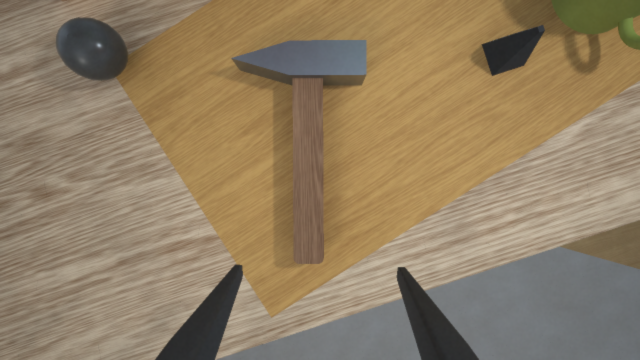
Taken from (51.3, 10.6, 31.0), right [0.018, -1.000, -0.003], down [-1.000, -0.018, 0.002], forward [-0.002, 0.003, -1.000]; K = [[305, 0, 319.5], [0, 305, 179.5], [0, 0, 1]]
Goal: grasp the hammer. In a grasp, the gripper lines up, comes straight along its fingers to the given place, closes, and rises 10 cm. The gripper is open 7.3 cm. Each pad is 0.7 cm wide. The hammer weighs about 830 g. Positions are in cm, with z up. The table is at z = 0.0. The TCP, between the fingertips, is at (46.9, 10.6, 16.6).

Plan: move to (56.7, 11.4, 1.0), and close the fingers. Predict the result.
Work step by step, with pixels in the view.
Open fingertips: (276, 123) and (350, 124)
Their height above the table: 1.0 cm
Way in: clear.
The fingers overlap it by 1.6 cm from their tips.
Width at the pads: 2.9 cm
Once gripped, the pads press on it about 5° from head-on.
Weight: about 830 g
Center of mass: (312, 73)
That's more twist than the pads can resist.
Answer: It swings in the fingers, since they grip too far from its center of mass.

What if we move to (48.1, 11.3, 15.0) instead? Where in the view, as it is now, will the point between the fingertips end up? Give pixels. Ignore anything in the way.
(306, 240)

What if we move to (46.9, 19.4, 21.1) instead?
(48, 307)

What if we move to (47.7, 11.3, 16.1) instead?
(305, 251)

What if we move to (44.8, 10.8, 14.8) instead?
(314, 301)
